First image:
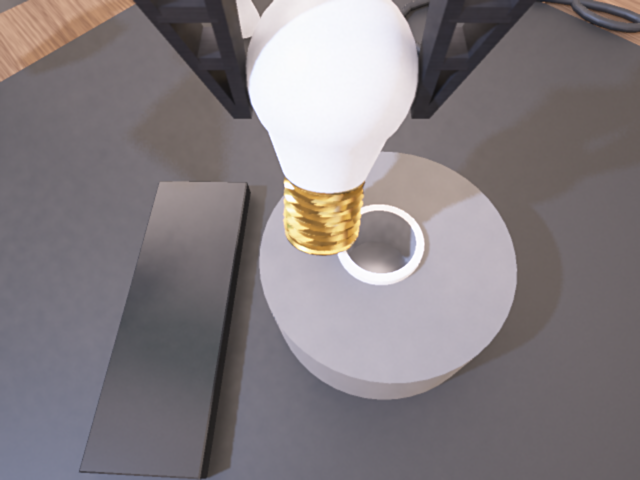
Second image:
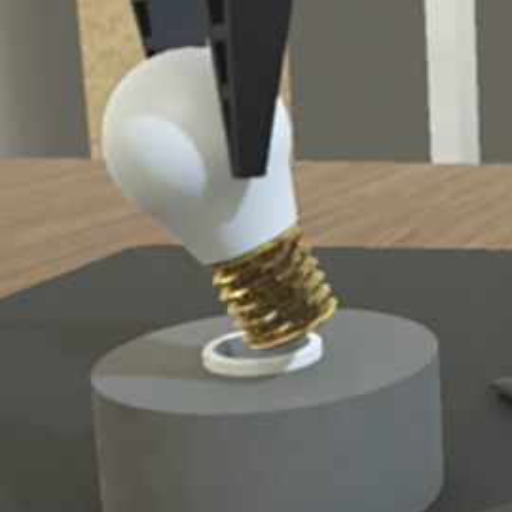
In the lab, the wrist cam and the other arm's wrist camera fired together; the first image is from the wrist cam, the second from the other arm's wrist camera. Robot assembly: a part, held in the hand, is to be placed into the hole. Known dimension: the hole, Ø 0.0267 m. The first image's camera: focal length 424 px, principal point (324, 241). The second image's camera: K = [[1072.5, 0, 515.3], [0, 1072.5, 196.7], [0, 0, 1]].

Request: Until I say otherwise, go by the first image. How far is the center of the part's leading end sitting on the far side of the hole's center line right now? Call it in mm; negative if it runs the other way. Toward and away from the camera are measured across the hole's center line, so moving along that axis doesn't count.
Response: -2.4

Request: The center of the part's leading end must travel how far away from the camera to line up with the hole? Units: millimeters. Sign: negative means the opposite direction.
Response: 2.4

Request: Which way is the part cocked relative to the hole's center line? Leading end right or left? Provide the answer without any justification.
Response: Left

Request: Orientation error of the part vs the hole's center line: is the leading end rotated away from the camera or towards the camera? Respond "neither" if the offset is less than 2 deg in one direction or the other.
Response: Towards
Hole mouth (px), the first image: (380, 240)
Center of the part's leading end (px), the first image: (320, 232)
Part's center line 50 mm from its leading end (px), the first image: (330, 91)
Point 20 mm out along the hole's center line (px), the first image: (384, 212)
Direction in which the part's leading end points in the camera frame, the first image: [-0.06, 0.75, 0.66]
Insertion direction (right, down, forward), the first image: [0.04, 0.46, 0.88]
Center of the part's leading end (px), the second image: (293, 327)
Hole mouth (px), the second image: (262, 344)
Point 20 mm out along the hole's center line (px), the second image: (257, 273)
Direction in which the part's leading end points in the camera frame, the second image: [0.38, 0.89, 0.26]
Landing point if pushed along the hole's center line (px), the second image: (295, 362)
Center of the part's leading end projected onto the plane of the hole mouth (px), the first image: (322, 245)

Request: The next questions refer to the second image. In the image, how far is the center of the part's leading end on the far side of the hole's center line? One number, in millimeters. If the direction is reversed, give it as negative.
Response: -19.6
